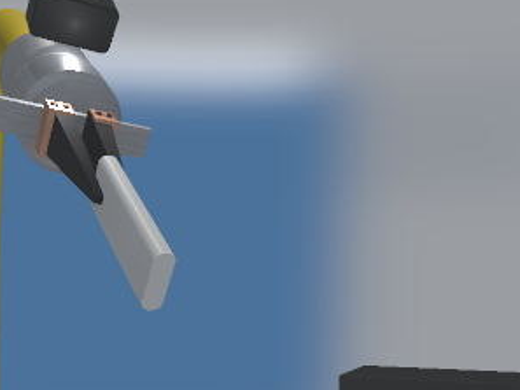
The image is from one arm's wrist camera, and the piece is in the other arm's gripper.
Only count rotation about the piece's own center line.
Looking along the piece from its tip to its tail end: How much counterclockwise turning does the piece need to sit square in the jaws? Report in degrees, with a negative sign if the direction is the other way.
-4.4
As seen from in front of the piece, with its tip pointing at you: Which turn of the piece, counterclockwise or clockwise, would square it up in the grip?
clockwise
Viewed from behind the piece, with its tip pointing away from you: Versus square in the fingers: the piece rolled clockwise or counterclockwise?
clockwise
